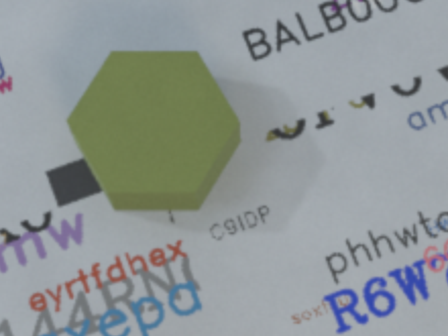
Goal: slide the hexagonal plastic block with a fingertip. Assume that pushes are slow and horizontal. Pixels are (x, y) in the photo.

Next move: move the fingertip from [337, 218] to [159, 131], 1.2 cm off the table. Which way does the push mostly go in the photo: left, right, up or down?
left

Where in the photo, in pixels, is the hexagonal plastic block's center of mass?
[155, 131]

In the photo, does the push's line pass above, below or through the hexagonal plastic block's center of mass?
Through it

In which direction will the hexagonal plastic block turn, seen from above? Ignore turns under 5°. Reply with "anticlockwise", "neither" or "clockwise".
neither
